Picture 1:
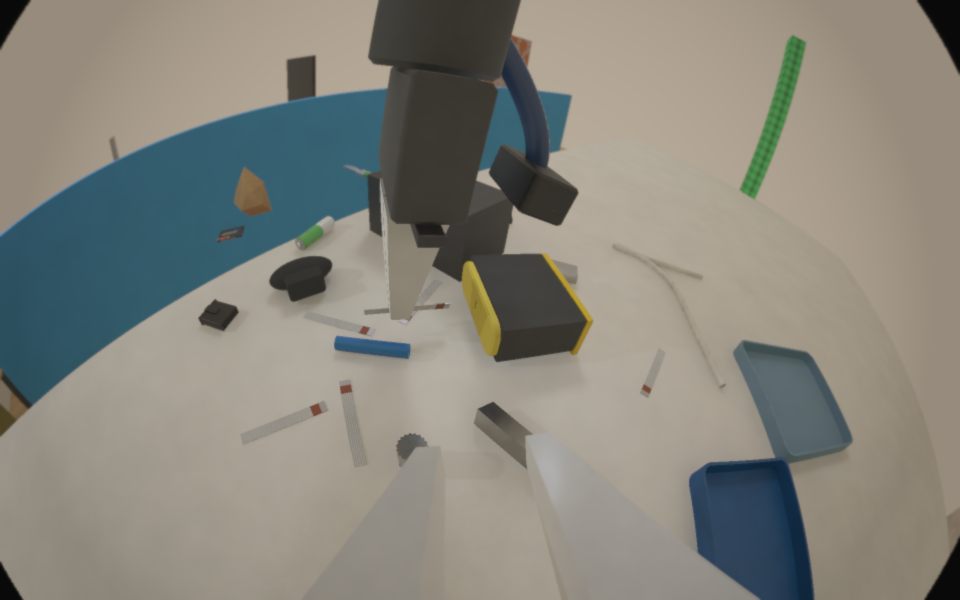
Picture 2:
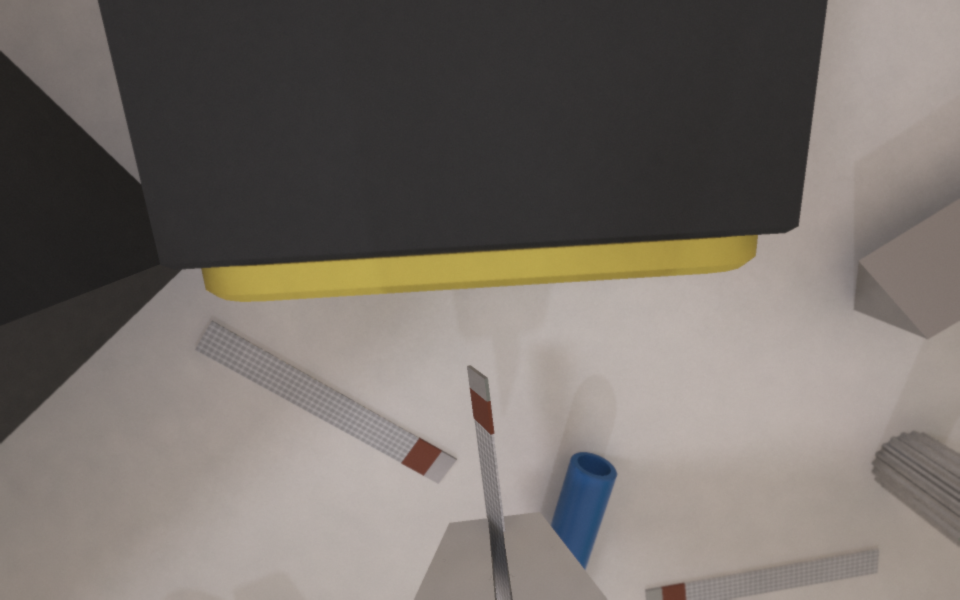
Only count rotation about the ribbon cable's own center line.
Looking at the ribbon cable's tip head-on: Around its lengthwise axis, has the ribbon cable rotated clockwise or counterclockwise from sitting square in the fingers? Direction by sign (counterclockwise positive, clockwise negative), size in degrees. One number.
21

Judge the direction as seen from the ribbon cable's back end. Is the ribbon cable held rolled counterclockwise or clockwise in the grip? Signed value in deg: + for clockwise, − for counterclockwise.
21

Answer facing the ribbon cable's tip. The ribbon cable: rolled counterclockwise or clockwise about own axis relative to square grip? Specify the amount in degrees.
21° counterclockwise

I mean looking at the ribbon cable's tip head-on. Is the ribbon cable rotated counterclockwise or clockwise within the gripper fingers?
Counterclockwise
